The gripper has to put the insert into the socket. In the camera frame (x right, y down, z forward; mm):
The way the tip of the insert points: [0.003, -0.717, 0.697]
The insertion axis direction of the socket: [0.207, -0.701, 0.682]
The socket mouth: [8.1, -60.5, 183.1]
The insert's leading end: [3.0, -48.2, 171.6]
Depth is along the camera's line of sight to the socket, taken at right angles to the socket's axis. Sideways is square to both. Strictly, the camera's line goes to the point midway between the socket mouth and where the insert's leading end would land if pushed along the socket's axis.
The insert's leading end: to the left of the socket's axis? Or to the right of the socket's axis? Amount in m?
left, 0.0014 m

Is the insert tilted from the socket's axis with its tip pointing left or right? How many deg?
left, 11°

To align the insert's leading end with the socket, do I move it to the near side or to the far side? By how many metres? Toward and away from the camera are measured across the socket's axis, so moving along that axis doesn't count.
near side, 0.0008 m
